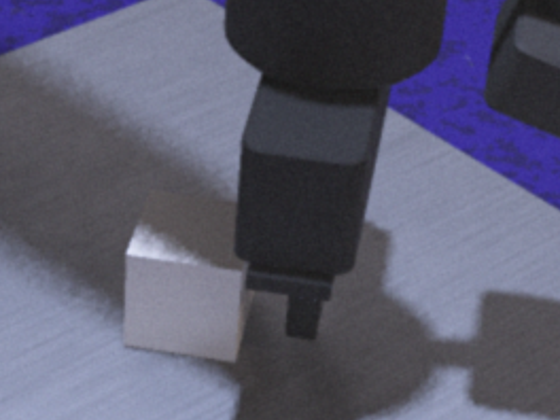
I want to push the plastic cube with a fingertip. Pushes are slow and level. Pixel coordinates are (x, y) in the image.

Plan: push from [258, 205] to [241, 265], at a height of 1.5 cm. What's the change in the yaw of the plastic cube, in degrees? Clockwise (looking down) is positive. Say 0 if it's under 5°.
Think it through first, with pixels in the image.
In the image, it goes mostly down.
The center of mass is at [192, 275]. Projected to the push's height, it's at [191, 283].
The push's line passes right of the center of mass.
Pushing down, right of the center of mass, turns it clockwise.
Answer: 28
